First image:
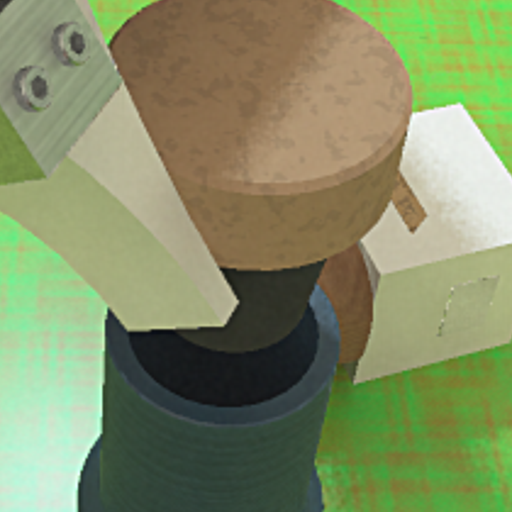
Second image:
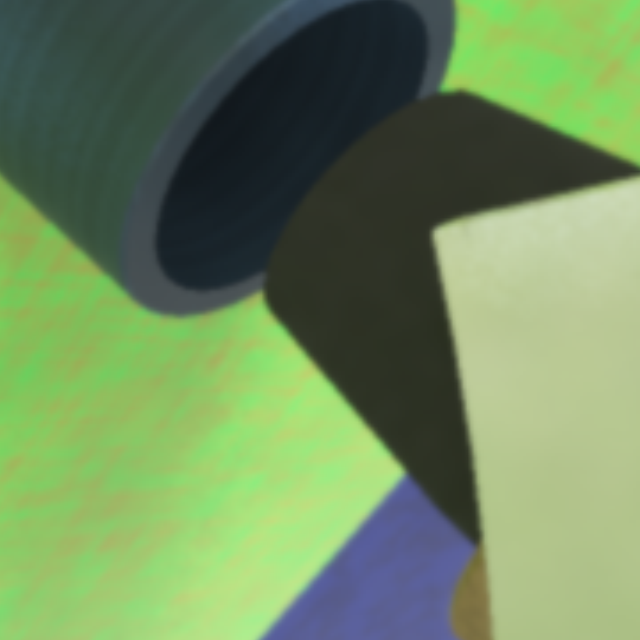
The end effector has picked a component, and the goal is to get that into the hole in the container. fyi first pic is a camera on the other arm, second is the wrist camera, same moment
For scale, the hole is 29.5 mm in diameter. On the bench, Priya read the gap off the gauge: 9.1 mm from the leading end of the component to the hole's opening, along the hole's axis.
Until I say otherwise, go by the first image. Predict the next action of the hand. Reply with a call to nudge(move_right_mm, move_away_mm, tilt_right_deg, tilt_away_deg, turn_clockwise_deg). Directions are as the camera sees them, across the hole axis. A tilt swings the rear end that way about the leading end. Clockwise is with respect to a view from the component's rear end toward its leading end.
nudge(-0.2, 0.1, 0, 0, 0)
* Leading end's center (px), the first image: [230, 290]
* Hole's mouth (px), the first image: [223, 327]
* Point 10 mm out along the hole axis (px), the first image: [229, 286]
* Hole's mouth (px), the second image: [292, 155]
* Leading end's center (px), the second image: [375, 212]
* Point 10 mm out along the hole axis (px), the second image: [380, 220]
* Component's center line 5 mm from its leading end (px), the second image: [422, 248]
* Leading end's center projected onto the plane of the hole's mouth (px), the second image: [294, 153]
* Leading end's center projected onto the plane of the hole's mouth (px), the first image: [224, 328]

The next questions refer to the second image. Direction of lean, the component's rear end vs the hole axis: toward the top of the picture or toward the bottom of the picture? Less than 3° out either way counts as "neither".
neither
